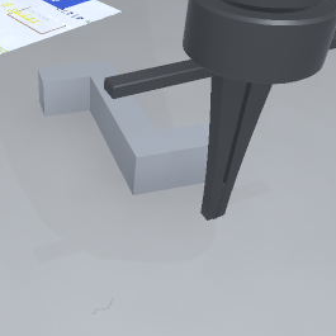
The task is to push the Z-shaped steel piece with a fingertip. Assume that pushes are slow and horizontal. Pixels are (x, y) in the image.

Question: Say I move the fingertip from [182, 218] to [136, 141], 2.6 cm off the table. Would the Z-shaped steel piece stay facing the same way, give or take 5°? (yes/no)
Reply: yes
